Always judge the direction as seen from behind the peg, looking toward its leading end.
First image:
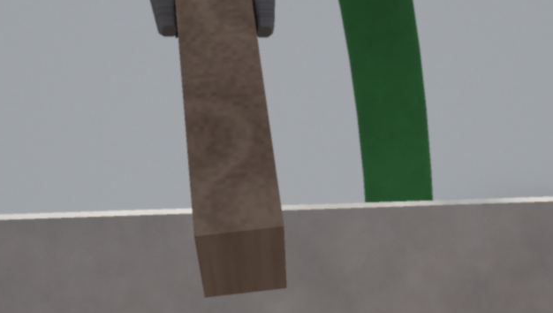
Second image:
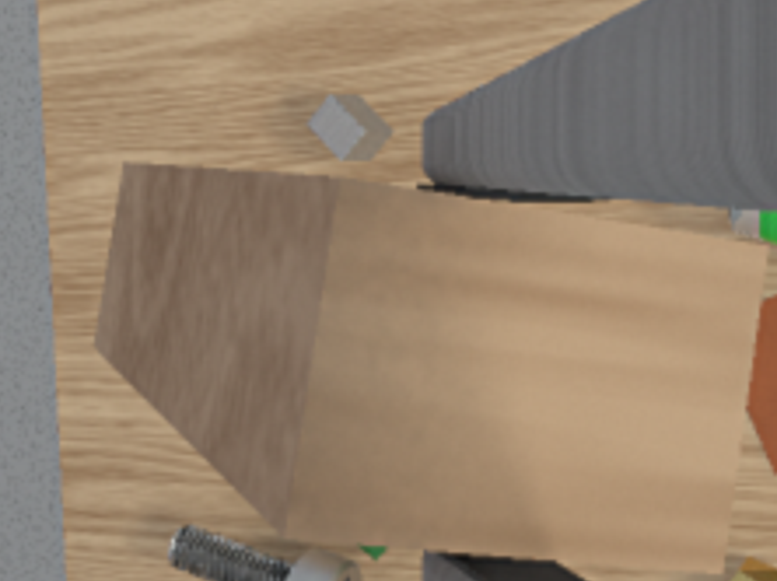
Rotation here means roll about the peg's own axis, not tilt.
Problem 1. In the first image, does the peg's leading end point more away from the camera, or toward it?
Toward

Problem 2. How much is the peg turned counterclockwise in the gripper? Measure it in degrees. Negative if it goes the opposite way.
-9
